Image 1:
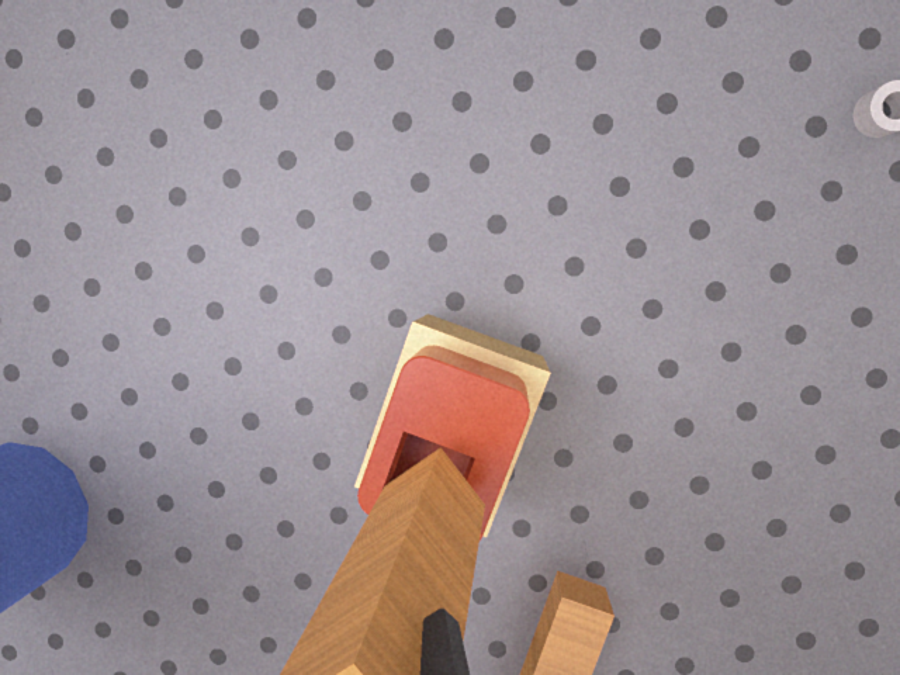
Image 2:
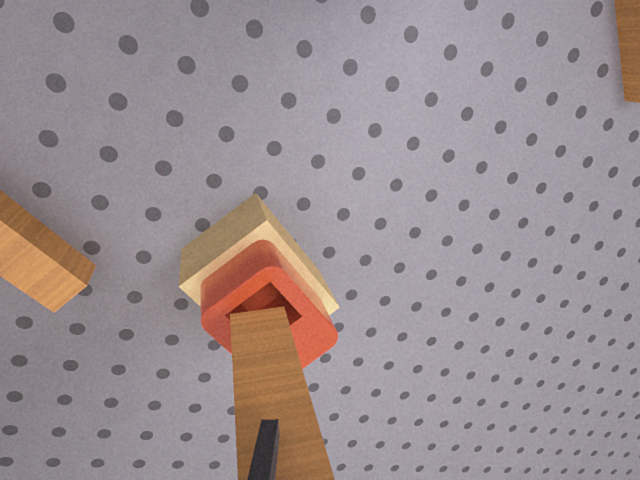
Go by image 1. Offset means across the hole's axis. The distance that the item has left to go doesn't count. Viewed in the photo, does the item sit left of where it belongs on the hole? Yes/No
No
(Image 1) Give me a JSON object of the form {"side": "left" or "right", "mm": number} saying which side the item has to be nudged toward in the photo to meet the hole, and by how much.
{"side": "left", "mm": 5}
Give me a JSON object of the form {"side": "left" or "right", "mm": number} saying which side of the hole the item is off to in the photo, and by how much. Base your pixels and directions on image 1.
{"side": "right", "mm": 5}
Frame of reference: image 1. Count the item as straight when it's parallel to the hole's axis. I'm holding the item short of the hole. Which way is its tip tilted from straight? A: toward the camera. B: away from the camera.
A
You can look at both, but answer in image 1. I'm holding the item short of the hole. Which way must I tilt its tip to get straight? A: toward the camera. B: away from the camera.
B
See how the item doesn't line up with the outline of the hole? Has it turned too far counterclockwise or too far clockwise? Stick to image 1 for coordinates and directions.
clockwise
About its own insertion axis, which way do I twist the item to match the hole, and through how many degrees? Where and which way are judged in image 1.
Counterclockwise, through 33 degrees.
